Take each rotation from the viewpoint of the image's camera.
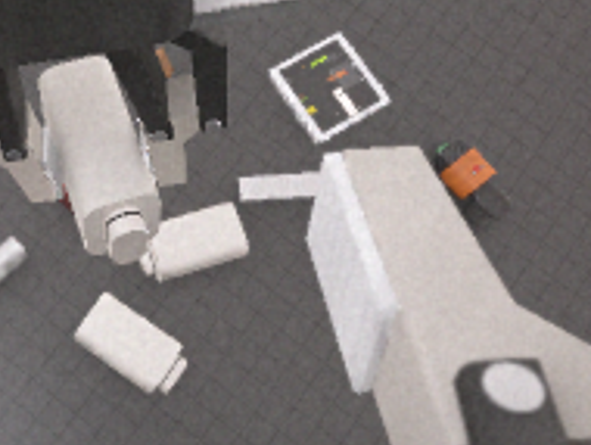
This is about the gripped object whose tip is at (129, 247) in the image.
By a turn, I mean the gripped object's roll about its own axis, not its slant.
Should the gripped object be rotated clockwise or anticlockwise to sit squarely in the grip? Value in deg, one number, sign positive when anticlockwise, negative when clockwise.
10

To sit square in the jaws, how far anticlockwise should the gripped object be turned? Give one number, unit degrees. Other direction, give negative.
10
